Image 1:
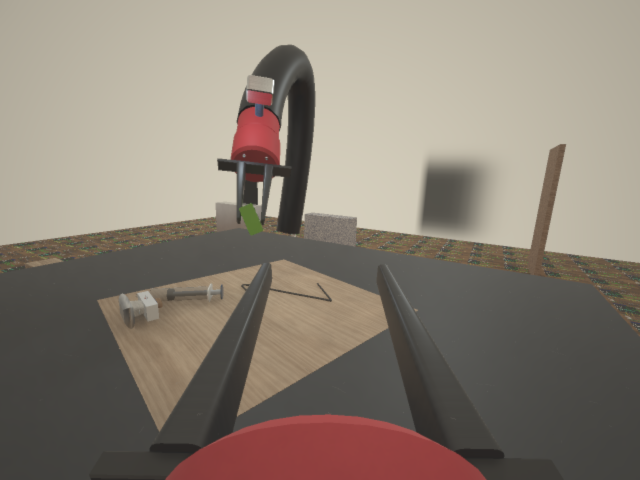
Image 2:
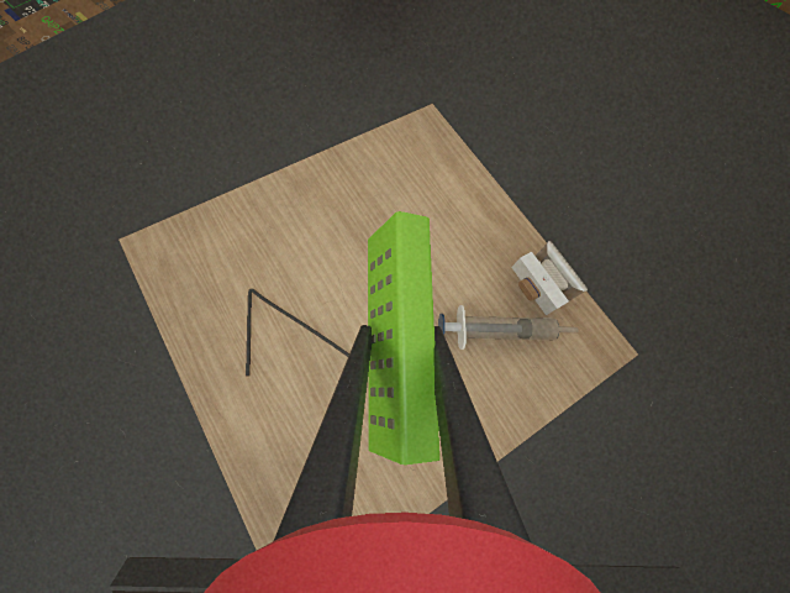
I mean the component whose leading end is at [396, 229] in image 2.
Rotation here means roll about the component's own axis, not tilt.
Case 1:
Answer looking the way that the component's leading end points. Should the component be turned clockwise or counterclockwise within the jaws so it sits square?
Counterclockwise
